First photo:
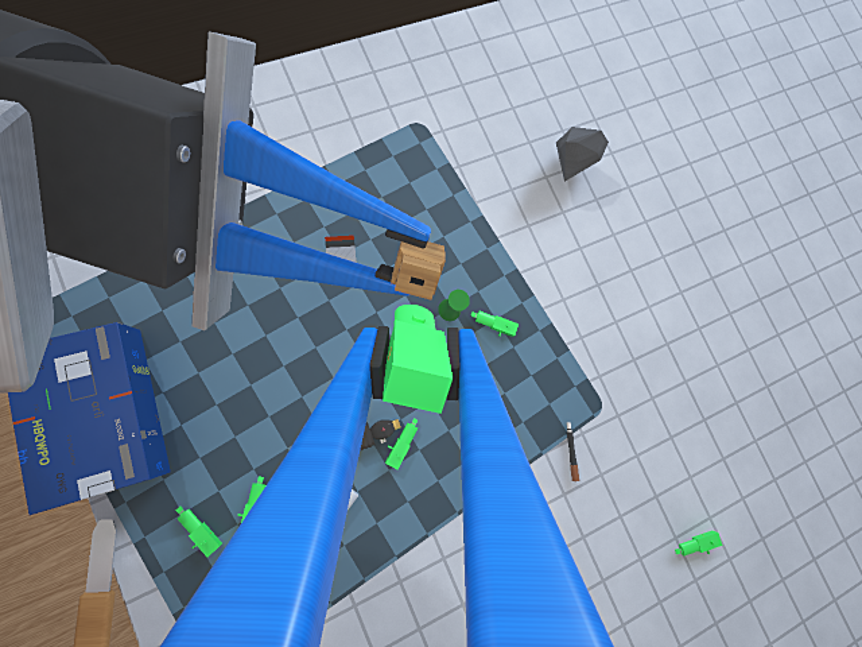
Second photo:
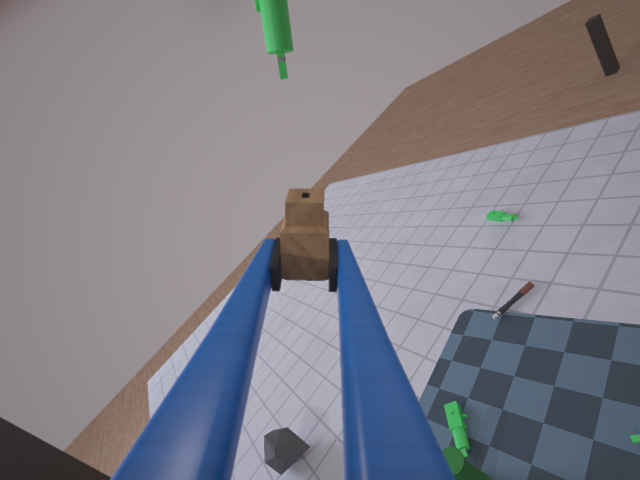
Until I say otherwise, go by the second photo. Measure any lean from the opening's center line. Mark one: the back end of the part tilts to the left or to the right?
left
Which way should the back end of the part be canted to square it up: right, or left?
It should be canted right.
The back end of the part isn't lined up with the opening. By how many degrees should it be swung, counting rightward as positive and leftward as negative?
+7°
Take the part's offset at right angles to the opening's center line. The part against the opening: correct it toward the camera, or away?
away
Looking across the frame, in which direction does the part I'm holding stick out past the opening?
To the left.
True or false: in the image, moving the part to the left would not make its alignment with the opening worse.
False
